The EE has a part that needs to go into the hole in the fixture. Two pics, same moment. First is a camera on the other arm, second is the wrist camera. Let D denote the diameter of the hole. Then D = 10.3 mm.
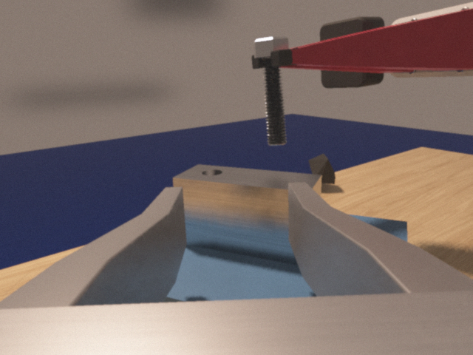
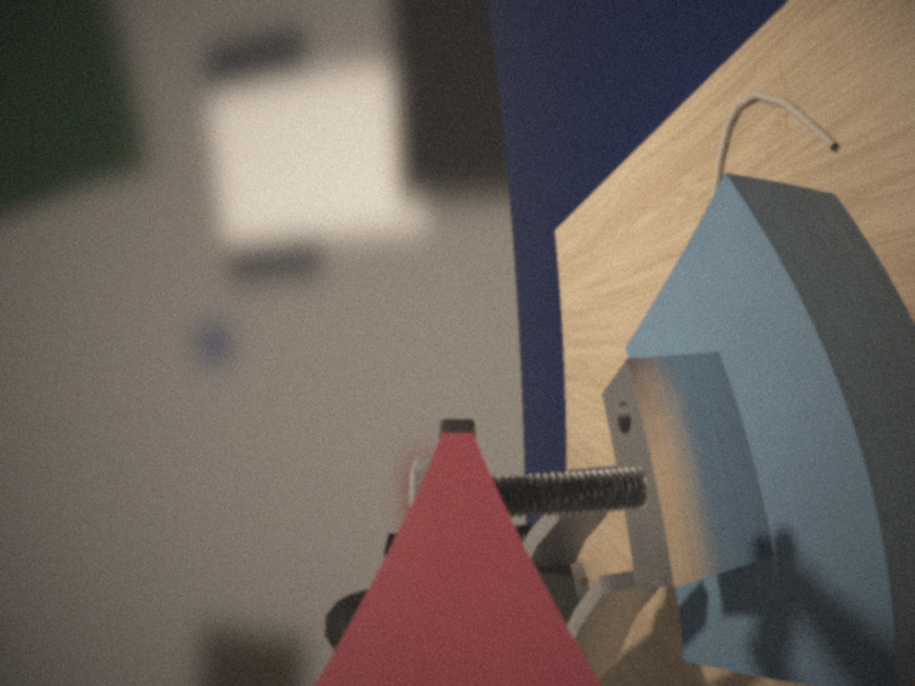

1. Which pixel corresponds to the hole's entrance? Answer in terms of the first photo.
[212, 172]
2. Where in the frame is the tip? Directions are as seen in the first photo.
[277, 143]
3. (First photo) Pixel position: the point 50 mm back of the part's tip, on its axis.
[270, 40]
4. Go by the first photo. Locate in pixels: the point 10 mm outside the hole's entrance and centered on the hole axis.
[211, 152]
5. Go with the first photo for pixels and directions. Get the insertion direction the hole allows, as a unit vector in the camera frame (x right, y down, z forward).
[0.03, 0.95, 0.30]
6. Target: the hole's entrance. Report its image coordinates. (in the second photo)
[623, 418]
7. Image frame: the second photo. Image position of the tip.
[640, 488]
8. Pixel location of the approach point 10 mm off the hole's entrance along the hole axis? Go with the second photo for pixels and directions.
[593, 421]
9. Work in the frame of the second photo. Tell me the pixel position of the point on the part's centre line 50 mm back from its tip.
[416, 496]
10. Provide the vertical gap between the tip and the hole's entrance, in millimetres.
10.8 mm
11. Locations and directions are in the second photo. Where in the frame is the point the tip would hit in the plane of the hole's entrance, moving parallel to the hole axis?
[680, 480]
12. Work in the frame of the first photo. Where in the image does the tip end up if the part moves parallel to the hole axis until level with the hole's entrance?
[277, 164]
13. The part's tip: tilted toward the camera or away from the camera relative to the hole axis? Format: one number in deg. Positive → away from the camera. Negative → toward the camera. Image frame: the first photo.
-1
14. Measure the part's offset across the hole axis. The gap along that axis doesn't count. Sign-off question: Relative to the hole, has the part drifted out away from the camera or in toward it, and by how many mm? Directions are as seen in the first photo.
Out away from the camera, 12.8 mm
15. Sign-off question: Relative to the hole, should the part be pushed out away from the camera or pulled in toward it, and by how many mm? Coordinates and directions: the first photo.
In toward the camera, 12.8 mm
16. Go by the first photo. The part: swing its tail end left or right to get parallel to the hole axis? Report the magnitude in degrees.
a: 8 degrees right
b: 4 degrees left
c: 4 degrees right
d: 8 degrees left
c
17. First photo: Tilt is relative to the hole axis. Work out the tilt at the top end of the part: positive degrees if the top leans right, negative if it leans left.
-4°
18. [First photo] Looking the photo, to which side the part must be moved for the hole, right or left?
Left
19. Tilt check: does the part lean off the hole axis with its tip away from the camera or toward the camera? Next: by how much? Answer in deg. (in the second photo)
toward, 1 degree
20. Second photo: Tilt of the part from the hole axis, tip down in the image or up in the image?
down
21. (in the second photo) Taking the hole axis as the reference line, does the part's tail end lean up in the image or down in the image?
up
